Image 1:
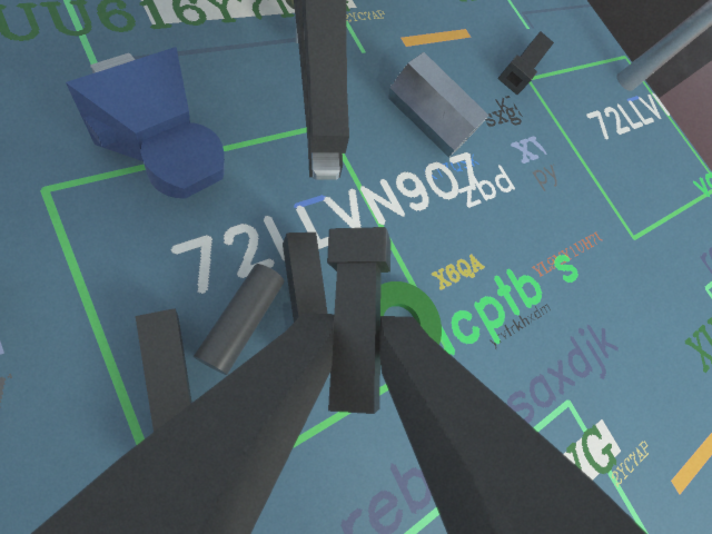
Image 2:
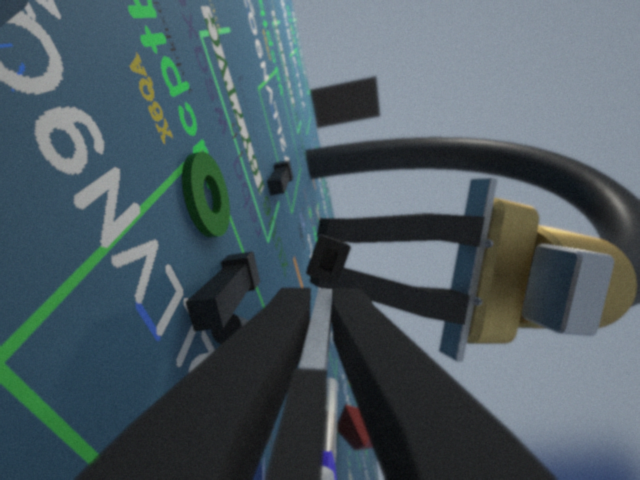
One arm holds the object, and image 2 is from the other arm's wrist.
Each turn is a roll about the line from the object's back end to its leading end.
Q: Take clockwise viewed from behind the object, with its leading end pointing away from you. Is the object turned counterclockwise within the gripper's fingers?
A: yes

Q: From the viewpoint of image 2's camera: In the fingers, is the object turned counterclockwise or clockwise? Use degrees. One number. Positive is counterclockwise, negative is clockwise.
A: -11

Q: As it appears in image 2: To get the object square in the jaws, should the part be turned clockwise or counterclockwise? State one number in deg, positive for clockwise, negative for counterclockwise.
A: -11
